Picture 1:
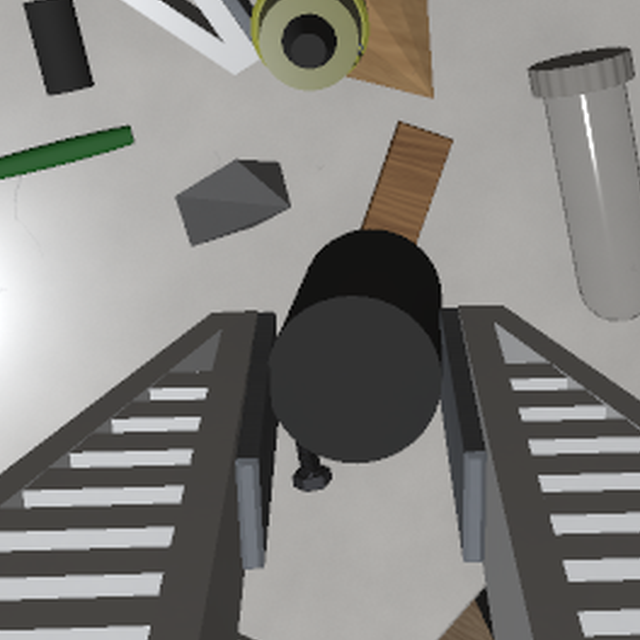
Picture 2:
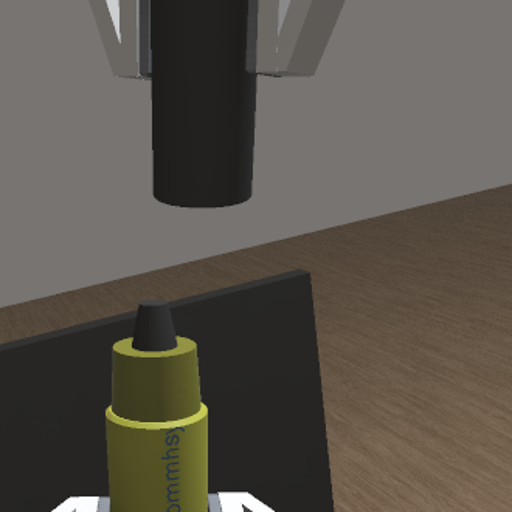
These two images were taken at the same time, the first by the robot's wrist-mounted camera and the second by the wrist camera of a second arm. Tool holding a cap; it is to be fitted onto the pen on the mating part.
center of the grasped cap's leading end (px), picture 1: (372, 296)
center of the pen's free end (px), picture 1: (308, 50)
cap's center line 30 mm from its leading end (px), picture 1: (354, 380)
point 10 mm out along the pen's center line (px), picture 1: (307, 67)
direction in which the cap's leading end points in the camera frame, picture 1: [0.03, -0.23, 0.97]
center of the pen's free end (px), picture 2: (153, 302)
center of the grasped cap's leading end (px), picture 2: (202, 196)
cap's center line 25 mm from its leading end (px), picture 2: (204, 18)
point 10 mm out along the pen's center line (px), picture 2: (151, 227)
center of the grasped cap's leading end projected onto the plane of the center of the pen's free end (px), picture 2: (202, 268)
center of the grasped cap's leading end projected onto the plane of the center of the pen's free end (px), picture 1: (368, 262)

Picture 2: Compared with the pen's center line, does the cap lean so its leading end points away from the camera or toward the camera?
away

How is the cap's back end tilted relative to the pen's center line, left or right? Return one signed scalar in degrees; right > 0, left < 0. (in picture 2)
0.8

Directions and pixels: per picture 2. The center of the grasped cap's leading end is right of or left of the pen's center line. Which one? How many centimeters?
right, 0.74 cm

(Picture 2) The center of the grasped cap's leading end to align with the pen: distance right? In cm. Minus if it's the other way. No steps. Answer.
-0.74

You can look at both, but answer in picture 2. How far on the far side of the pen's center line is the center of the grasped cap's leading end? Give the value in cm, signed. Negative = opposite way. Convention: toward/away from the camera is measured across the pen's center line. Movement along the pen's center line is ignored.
2.53

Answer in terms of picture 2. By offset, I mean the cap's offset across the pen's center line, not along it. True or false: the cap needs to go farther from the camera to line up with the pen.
False

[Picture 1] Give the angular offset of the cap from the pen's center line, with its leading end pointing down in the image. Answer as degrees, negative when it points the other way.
6.4

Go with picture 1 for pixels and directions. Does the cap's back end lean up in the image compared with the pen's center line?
yes

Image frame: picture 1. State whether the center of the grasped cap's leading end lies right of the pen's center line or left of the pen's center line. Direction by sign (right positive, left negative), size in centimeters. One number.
0.66

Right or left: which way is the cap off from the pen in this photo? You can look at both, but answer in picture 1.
It's off to the right.
